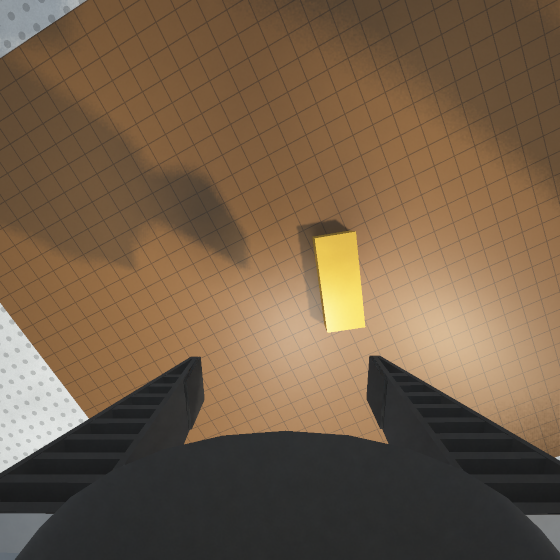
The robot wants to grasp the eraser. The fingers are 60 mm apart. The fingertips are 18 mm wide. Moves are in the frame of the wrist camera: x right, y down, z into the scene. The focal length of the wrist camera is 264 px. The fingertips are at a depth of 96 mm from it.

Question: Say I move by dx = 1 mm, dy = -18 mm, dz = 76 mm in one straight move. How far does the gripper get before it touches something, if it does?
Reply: About 60 mm
